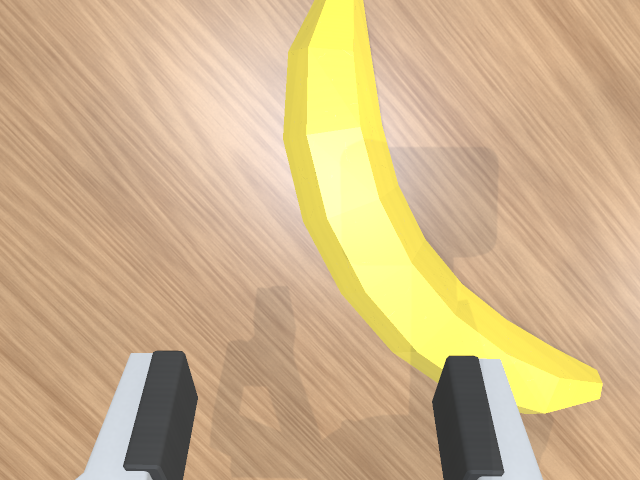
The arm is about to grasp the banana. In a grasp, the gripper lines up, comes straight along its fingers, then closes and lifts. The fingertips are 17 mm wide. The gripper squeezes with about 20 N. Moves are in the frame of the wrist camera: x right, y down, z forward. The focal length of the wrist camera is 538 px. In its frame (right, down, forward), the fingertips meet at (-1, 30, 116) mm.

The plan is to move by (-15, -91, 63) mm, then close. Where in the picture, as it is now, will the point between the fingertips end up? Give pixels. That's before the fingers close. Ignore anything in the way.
(271, 53)

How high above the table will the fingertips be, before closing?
16 mm

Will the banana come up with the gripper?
No.
